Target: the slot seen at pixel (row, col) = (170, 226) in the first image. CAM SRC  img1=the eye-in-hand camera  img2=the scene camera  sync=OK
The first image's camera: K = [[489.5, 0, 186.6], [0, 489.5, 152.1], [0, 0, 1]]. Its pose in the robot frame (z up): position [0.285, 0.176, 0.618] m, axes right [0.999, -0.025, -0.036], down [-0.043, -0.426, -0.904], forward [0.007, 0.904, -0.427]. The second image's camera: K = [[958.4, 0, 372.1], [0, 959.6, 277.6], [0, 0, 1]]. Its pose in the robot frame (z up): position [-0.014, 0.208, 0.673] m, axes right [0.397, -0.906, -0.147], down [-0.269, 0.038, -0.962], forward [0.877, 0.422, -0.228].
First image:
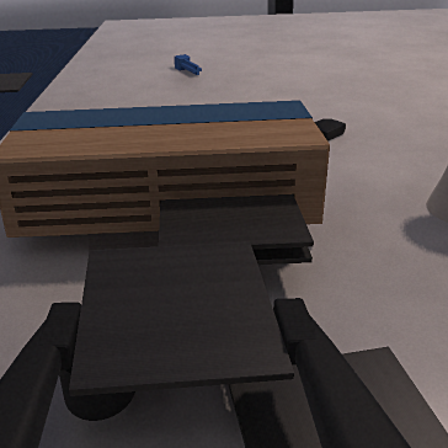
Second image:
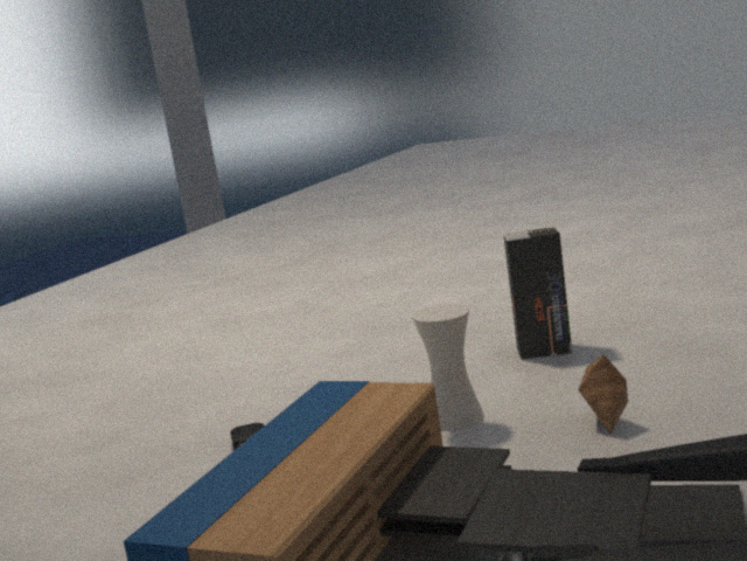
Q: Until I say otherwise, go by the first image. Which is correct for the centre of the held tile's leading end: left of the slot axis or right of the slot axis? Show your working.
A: Leading end at (170, 248), slot at (226, 170)
Gap along the axis ≈ 38.0 mm
Pushed straight in, it lands at (171, 195)
Its miss has a component of 57.7 px left
Scale that way ≈ 2.35 px/mm
Offset = 57.7 / 2.35 = 24.6 mm
Answer: Left
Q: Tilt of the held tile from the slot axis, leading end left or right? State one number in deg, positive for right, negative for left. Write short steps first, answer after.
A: Leading end at (170, 248)
50 mm back along its center line: (181, 361)
If it were straight, that would be at (169, 360)
The difference has a component of 11.4 px right
At about 3.71 px/mm, that's 11.4 / 3.71 = 3.1 mm
Its back end leans asin(3.1 / 50) = 4° that way, so its leading end points left
Answer: -4
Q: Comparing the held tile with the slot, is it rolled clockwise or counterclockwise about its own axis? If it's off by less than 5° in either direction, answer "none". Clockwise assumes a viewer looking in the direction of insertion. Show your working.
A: Across its leading end, its midline runs from (90, 252) to (249, 244)
Matched to the slot, that would run from (90, 254) to (249, 241)
So it's rolled about 2° clockwise
Answer: none
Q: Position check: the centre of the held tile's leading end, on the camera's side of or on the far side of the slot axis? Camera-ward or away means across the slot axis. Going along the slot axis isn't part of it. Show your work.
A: The first image: leading end at (170, 248), slot at (226, 170)
The second image: leading end at (478, 505), slot at (401, 445)
Let g be the gap along the axis, d the offset away from the first image's camera, and s the offset to the right in the first image
s ≈ -24.6 mm
In the first image it looks 23.3 mm out along the axis: 0.47 g + 0.88 d + 0.11 s = 23.3
In the second image it looks 28.2 mm out along the axis: 0.92 g + 0.19 d + 0.35 s = 28.2
Solving: g = 38.1 mm, d = 9.2 mm
Answer: Far side
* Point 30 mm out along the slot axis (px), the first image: (235, 207)
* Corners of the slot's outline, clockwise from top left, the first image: (157, 169), (296, 163), (296, 170), (157, 176)
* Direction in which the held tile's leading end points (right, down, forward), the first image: [-0.09, -0.44, 0.89]
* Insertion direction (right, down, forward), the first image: [-0.02, -0.43, 0.90]
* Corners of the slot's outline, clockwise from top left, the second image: (426, 411), (427, 419), (372, 483), (370, 475)
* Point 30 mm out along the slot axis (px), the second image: (473, 448)
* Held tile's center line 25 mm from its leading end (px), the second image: (548, 508)
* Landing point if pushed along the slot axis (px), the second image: (381, 499)
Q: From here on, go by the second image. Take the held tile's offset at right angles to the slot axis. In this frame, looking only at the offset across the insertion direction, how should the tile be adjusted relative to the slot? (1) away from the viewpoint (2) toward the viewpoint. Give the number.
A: 1
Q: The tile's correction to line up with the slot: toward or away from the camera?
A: Away
